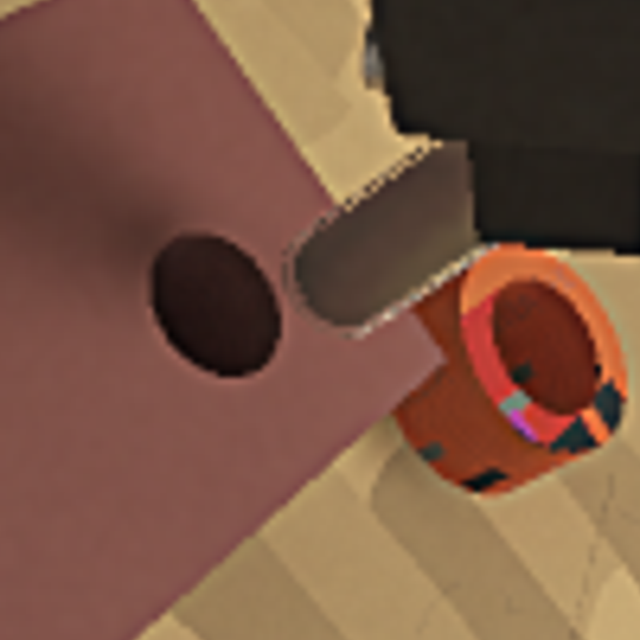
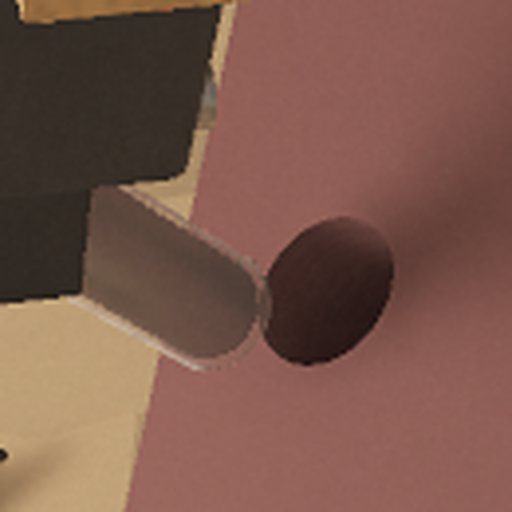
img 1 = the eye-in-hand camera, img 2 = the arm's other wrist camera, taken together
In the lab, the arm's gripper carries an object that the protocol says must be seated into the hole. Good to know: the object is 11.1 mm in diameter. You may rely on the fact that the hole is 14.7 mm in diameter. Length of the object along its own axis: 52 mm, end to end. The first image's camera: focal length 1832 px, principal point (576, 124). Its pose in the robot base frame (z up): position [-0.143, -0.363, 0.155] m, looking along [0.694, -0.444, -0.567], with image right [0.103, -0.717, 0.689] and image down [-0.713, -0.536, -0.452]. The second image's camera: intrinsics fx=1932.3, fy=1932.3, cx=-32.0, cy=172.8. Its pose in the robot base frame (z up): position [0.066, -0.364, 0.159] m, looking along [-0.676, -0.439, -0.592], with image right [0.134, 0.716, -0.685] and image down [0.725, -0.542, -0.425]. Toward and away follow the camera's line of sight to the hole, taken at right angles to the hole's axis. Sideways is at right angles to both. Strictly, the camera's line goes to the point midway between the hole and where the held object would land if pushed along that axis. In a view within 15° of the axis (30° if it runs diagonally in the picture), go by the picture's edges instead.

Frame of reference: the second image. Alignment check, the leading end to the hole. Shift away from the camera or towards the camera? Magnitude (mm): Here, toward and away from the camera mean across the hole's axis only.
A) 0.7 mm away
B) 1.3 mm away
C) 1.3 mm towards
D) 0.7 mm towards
C

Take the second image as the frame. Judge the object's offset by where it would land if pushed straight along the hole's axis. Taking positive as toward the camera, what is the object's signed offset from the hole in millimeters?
-1.3 mm

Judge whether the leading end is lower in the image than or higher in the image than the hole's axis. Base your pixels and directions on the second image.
lower

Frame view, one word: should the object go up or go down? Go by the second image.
up
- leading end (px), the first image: (325, 288)
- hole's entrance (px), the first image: (216, 304)
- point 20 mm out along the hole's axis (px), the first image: (350, 212)
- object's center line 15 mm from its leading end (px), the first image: (429, 216)
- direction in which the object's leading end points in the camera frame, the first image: [-0.69, 0.47, 0.55]
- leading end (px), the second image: (225, 316)
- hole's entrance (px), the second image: (324, 290)
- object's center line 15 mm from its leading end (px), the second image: (119, 253)
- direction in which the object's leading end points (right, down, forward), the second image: [0.68, 0.40, 0.61]
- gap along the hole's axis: 7.3 mm
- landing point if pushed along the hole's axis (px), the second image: (273, 347)
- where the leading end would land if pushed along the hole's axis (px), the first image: (278, 318)
